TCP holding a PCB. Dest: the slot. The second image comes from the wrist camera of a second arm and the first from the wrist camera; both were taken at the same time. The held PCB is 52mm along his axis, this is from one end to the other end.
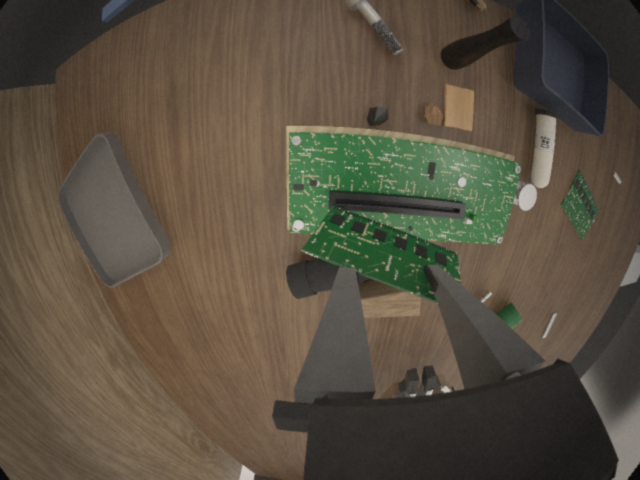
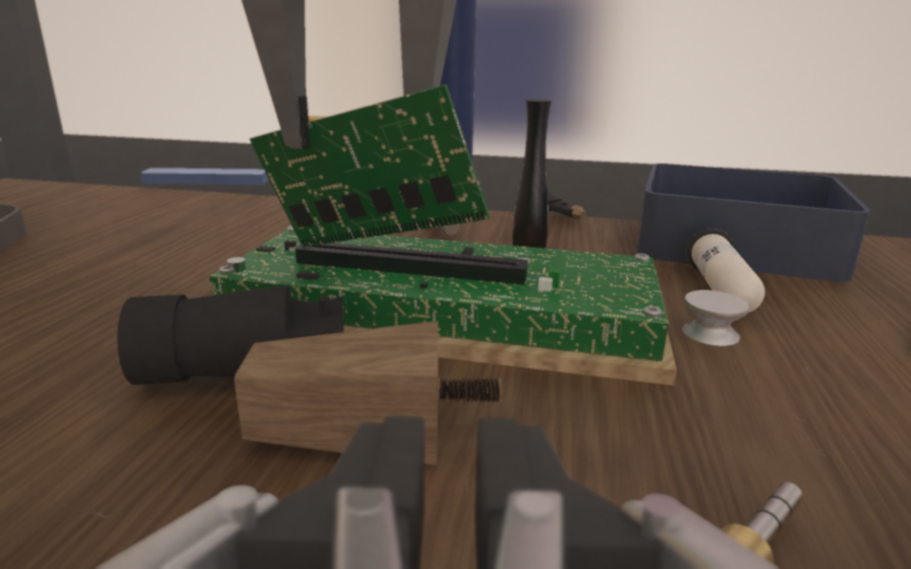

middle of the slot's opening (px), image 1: (402, 205)
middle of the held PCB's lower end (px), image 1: (396, 229)
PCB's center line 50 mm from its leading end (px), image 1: (385, 280)
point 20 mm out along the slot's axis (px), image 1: (410, 216)
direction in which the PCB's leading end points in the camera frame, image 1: [0.36, -0.54, 0.76]
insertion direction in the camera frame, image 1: [0.06, -0.44, 0.90]
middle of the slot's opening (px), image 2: (409, 254)
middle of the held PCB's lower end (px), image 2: (388, 234)
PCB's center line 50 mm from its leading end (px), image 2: (340, 118)
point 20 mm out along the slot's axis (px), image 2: (409, 209)
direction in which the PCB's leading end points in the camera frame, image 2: [0.32, 0.84, 0.44]
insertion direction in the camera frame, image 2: [-0.02, 0.93, 0.37]
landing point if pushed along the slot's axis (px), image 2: (389, 262)
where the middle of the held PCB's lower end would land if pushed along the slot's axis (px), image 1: (392, 222)
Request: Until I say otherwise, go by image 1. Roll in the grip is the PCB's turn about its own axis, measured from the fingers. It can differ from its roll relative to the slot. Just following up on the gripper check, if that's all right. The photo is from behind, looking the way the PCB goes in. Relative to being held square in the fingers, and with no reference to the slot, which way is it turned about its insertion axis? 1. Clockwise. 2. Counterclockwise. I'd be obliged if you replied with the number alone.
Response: 1
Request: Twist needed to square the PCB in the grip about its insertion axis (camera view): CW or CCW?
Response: CCW
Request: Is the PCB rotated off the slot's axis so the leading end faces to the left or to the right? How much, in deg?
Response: right, 18°
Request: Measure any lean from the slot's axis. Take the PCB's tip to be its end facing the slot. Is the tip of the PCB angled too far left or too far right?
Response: Too far right
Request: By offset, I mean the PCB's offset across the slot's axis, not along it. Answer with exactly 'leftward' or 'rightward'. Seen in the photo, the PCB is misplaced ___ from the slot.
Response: leftward
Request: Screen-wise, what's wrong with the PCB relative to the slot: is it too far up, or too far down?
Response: It's too far down on the screen.
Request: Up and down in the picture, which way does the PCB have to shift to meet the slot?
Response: Up
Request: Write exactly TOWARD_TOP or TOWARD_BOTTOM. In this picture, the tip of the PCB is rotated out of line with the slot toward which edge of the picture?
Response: TOWARD_TOP
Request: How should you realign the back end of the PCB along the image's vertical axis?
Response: Tilt it up
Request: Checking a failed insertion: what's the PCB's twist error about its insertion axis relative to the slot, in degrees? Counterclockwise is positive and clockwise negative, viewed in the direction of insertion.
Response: -10°
